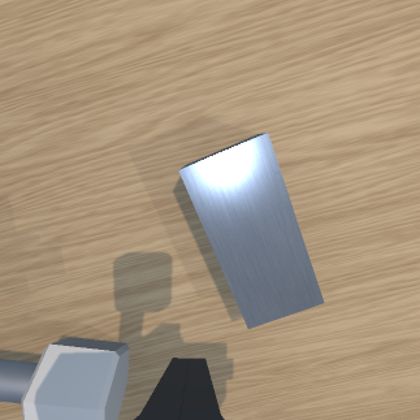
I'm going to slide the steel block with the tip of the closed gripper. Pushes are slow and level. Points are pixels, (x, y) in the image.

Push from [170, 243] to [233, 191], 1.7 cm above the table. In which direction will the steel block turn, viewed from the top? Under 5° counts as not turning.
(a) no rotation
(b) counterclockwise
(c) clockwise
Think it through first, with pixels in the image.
In the image, it goes mostly right.
The center of mass is at [253, 232].
The push's line passes above the center of mass.
Pushing right, above the center of mass, turns it clockwise.
Answer: c
